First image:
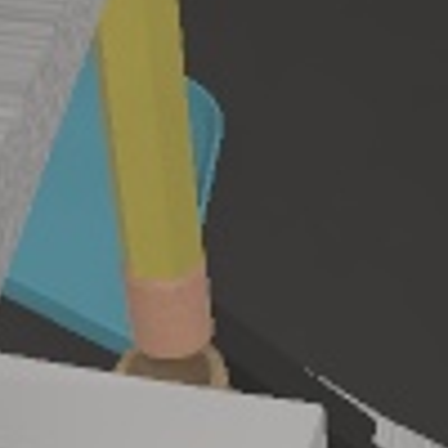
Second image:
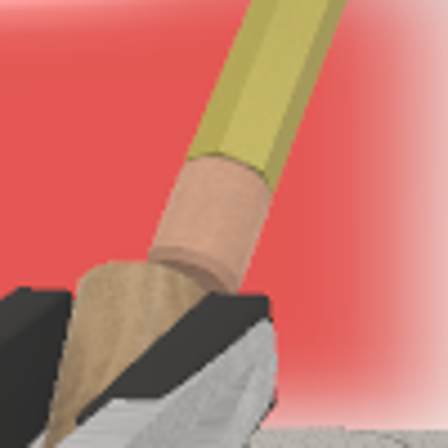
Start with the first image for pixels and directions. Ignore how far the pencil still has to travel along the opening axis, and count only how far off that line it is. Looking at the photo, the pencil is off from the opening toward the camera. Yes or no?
No

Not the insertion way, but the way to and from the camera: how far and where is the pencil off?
4.2 mm too far from the camera

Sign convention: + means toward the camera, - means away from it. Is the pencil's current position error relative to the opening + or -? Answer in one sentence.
The error is -.

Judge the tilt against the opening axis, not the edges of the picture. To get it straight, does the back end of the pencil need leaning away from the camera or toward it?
Toward the camera

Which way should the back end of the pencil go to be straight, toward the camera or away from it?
Toward the camera, by 9°.

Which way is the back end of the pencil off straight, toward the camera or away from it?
Away from the camera, by 9°.

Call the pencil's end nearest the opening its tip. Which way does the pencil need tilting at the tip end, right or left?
Right

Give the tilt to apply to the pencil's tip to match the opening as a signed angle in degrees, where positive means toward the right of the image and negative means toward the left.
+4°

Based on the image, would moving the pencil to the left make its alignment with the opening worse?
No

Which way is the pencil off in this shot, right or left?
It's off to the right.
